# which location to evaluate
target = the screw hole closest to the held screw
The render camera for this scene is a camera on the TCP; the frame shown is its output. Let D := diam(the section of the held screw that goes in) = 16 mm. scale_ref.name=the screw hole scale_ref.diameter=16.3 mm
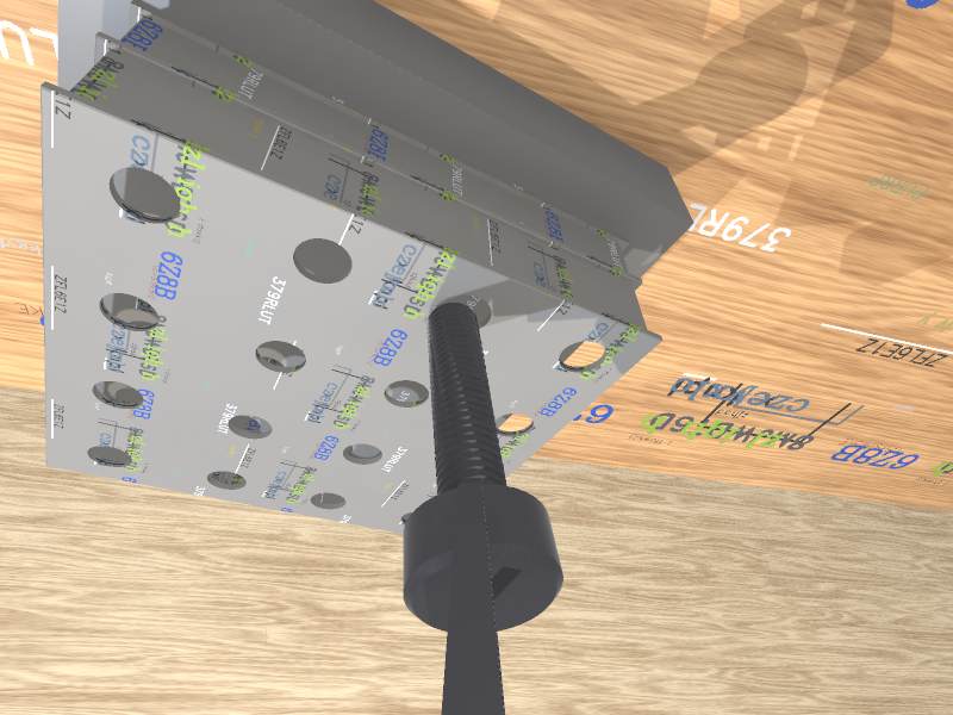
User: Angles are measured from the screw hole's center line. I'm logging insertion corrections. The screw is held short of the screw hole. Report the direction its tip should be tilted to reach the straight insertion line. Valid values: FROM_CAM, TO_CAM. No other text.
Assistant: TO_CAM
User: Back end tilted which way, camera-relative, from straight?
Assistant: Toward the camera.
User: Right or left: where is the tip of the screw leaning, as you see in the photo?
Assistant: left
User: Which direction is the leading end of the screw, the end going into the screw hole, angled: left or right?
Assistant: left
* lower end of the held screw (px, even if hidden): (452,322)
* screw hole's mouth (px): (465,314)
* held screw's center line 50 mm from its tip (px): (466,439)
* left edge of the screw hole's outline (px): (439,314)
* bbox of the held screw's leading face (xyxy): [428, 302, 475, 341]
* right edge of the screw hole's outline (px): (491,313)
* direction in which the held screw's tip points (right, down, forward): [-0.10, -0.62, 0.78]
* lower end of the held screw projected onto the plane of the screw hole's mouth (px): (452,315)
